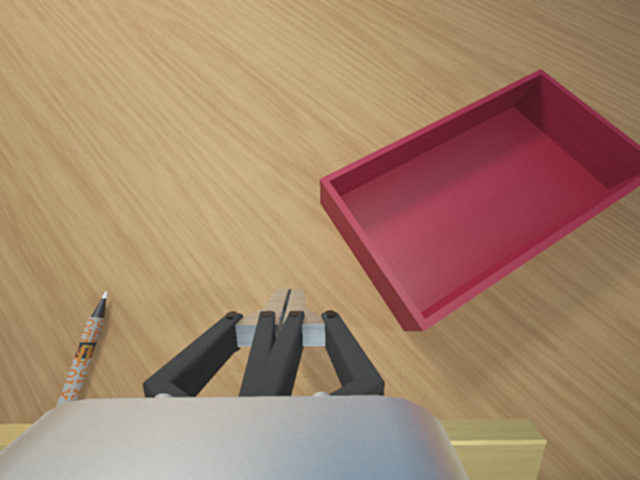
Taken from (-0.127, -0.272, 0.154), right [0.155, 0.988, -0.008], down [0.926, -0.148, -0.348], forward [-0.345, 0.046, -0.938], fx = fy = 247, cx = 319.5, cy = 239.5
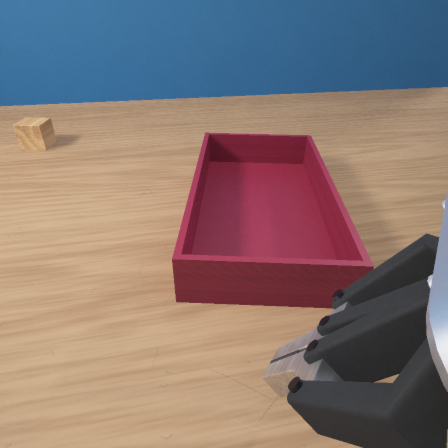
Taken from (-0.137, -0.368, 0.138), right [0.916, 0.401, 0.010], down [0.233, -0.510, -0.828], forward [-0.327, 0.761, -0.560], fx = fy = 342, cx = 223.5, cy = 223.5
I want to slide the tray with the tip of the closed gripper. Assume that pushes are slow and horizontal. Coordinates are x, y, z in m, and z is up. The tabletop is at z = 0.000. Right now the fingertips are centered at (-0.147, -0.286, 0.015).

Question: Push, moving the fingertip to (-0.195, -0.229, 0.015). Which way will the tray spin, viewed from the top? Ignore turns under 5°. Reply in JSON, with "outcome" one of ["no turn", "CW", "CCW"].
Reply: {"outcome": "CW"}
